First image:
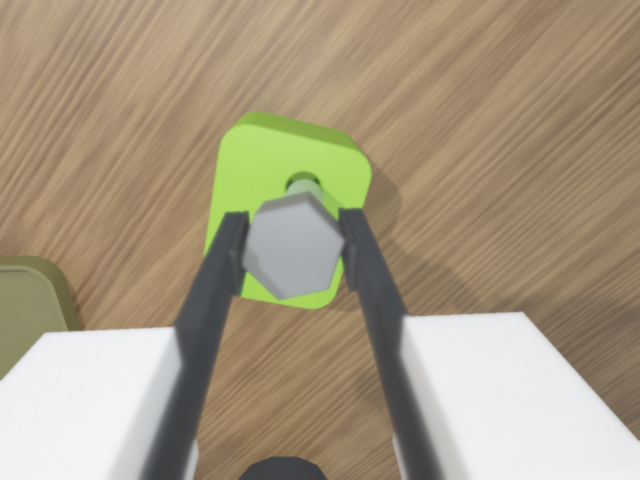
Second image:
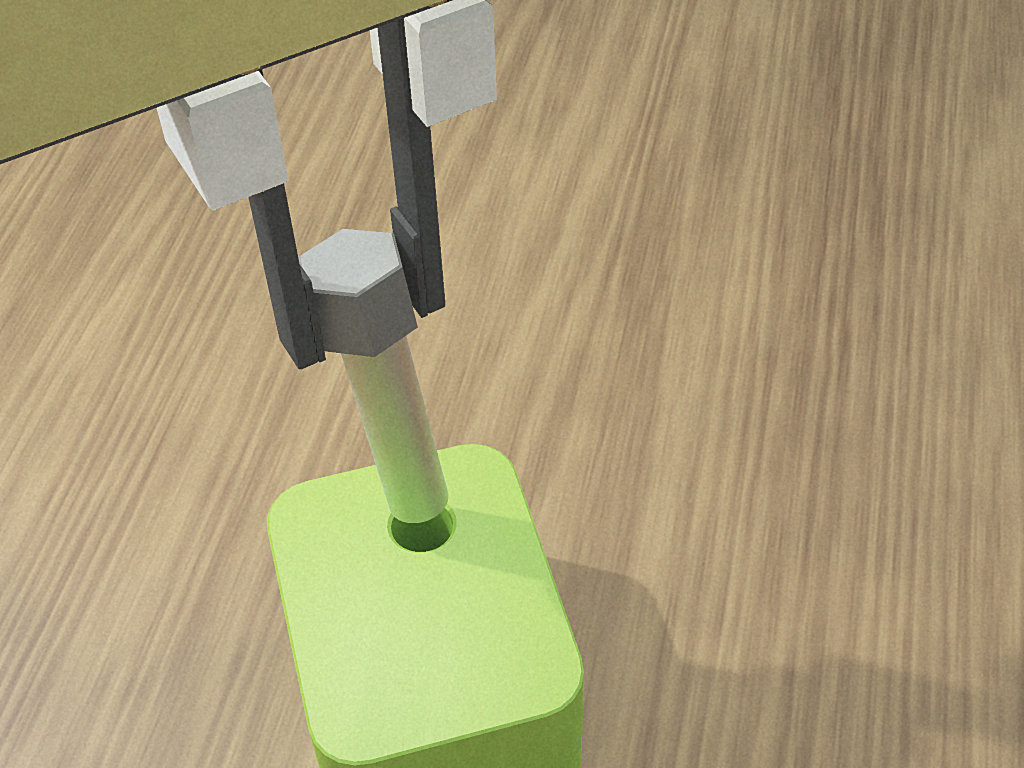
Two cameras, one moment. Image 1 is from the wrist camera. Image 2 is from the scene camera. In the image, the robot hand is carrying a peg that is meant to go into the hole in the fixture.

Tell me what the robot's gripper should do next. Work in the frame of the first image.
Swing the peg's rear end 2.7° right and 9.2° to the far side, pivoting on its tip. Then guide it straight in.
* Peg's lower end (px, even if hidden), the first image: (304, 197)
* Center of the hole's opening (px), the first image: (304, 190)
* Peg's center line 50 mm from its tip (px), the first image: (297, 227)
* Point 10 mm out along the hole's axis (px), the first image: (304, 198)
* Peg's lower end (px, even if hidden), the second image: (419, 503)
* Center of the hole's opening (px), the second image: (421, 524)
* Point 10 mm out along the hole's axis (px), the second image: (418, 499)
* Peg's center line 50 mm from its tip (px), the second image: (374, 347)
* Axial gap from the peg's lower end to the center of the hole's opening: 9 mm
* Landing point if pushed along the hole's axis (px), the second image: (422, 524)
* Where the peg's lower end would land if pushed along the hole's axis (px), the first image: (304, 190)
